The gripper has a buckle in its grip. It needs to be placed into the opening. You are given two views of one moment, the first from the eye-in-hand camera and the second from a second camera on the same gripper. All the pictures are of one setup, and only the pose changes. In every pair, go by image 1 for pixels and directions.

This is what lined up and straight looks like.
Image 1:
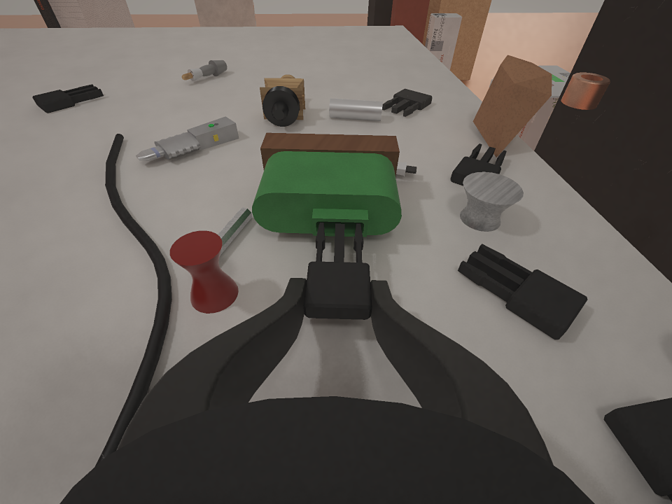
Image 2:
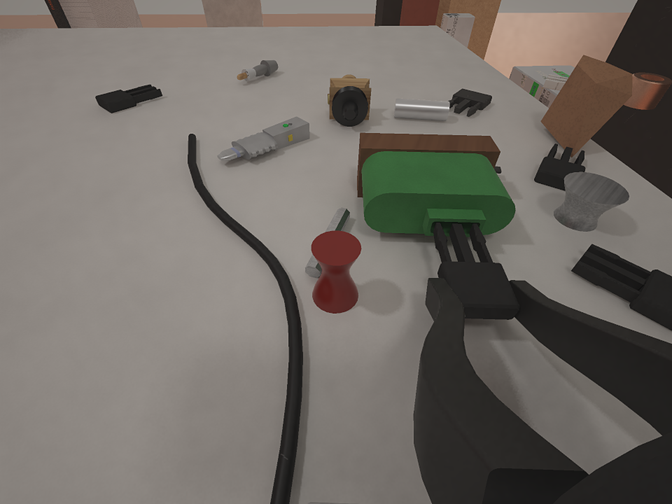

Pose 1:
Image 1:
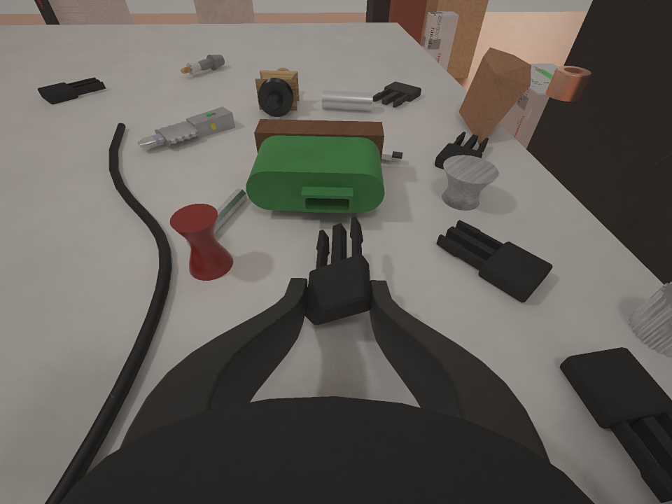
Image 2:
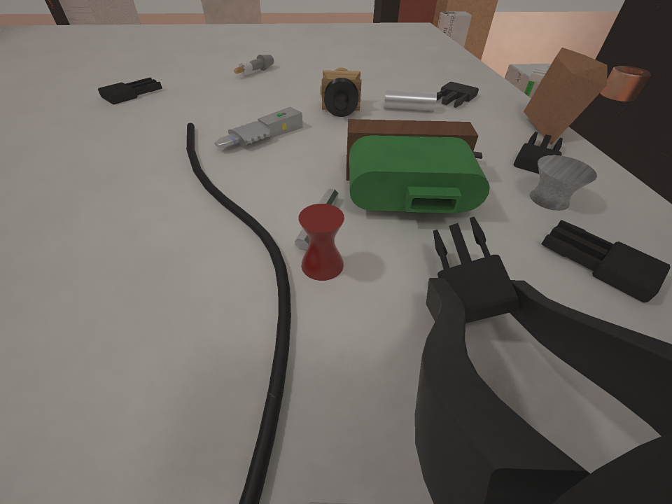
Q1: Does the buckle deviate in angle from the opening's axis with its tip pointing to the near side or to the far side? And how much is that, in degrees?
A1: far side, 0.1°
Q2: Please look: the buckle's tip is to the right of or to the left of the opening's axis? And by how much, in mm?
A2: right, 7.1 mm
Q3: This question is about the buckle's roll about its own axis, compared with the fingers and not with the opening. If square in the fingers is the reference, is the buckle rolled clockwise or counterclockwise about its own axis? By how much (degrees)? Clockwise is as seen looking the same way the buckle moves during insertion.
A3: counterclockwise, 29.1°
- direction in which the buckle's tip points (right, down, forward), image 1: [0.03, -0.71, 0.71]

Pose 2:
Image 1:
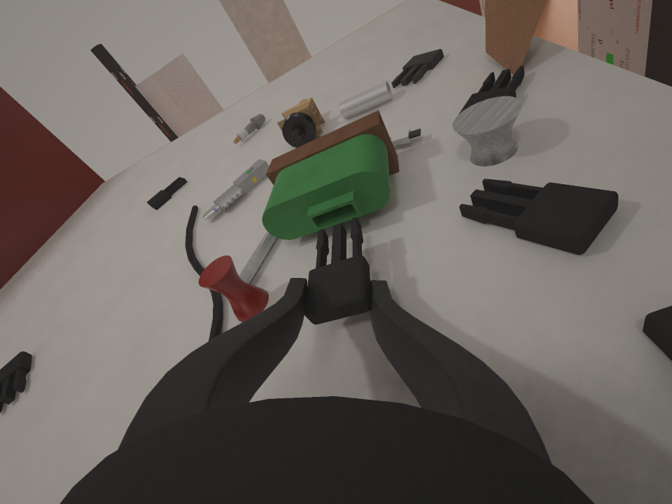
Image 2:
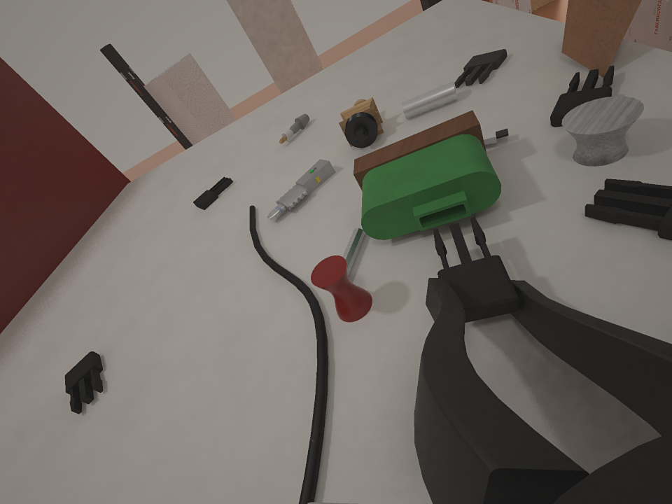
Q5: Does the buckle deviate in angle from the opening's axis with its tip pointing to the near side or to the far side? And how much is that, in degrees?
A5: 0.0°
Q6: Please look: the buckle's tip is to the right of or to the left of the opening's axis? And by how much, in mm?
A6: right, 3.5 mm
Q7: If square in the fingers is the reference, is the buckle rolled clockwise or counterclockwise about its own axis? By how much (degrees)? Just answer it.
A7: counterclockwise, 26.4°
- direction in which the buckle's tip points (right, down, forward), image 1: [0.03, -0.71, 0.71]

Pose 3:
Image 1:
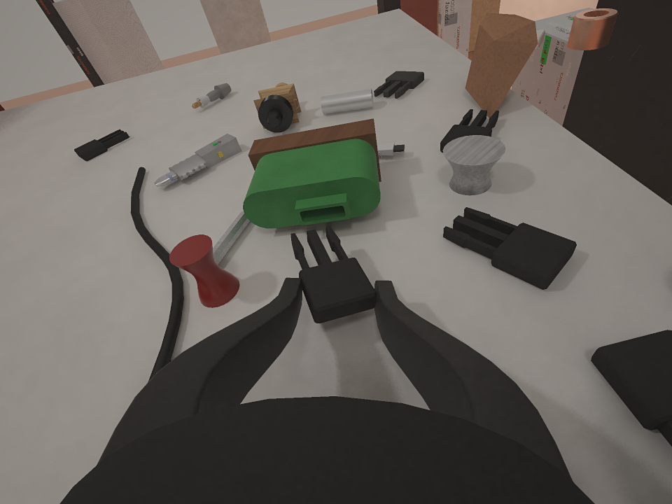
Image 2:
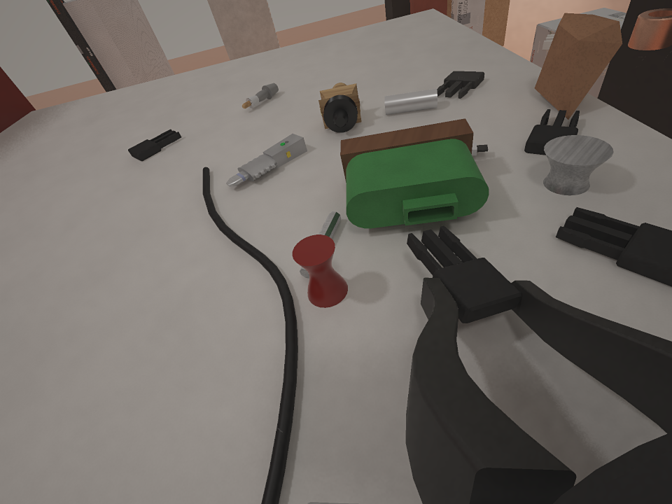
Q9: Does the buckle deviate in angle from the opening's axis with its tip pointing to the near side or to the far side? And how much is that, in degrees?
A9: far side, 7.2°
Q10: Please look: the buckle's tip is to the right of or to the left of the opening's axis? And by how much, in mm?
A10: left, 4.9 mm
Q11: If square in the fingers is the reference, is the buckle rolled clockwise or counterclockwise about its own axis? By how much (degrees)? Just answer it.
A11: counterclockwise, 0.9°
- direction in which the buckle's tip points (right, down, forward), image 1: [-0.33, -0.61, 0.72]

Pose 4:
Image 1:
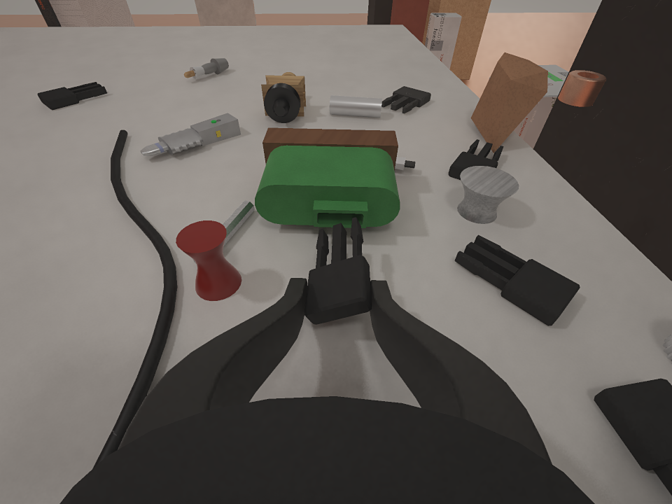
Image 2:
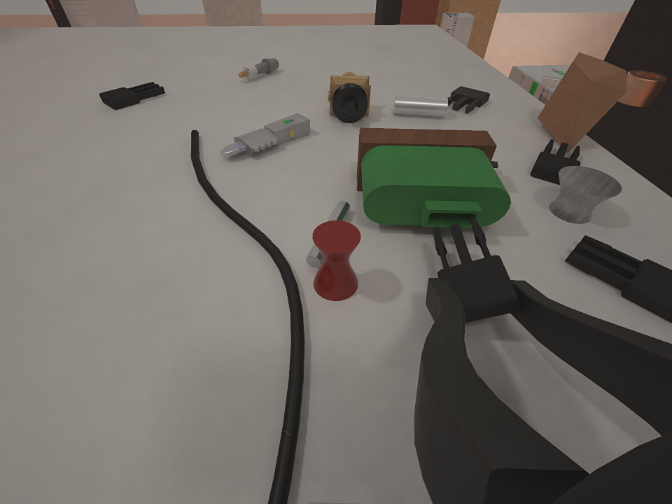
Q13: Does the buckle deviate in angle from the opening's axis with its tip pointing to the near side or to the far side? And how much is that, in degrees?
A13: 0.0°
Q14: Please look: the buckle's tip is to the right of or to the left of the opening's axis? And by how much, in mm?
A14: 0.0 mm
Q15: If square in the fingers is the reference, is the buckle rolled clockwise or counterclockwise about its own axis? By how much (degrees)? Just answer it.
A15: counterclockwise, 26.1°
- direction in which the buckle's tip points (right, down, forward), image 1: [0.03, -0.71, 0.71]
